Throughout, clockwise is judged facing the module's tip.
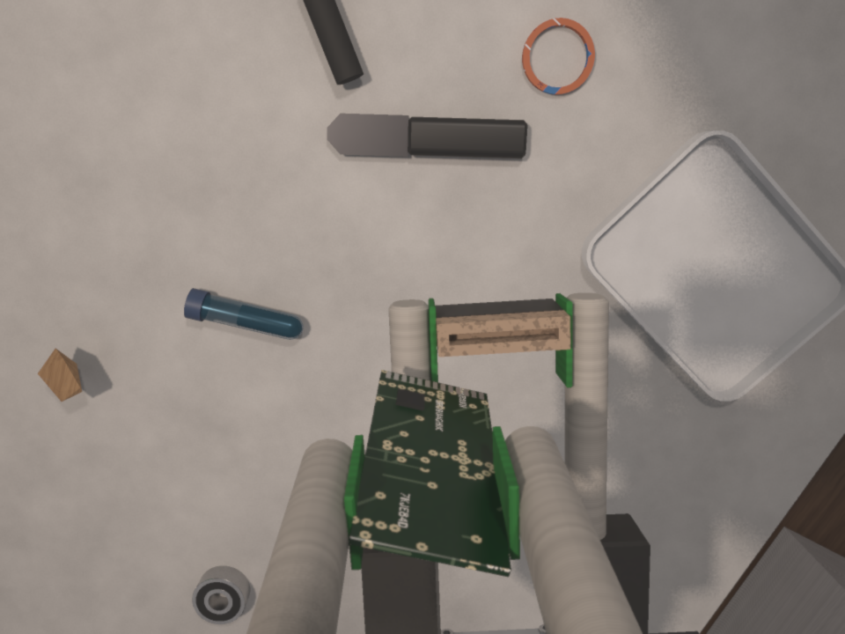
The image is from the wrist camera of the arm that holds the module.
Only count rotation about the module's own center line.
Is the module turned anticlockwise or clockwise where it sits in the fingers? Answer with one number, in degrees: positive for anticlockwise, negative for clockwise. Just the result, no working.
17

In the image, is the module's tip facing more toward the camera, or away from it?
away
